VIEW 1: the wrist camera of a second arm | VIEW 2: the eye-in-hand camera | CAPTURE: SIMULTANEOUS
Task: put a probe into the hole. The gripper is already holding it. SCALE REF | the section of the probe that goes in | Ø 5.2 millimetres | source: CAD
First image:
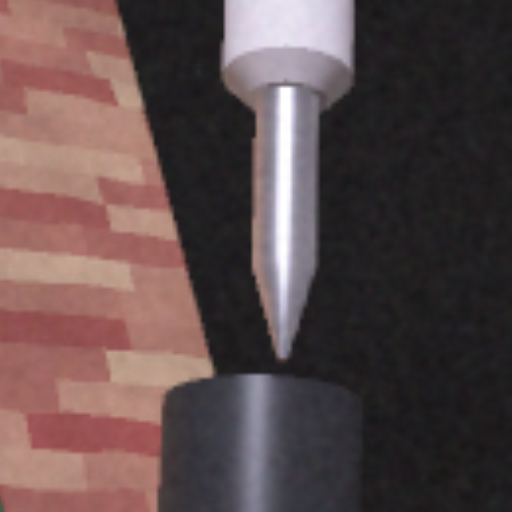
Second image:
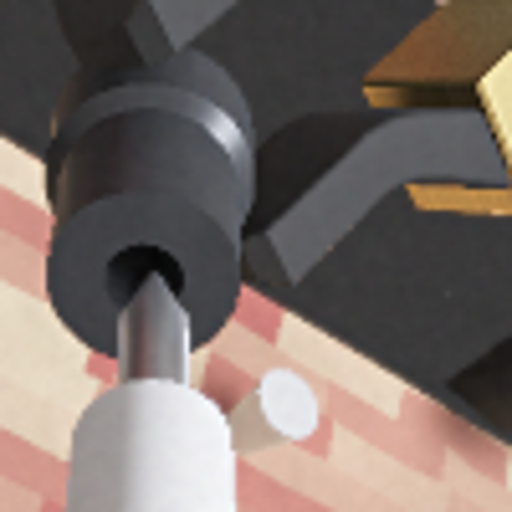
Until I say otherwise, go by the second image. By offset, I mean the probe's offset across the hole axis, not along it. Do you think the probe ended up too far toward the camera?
Yes
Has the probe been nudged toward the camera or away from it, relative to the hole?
Toward it
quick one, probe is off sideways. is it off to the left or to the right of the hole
to the right
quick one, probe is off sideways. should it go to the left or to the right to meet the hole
to the left
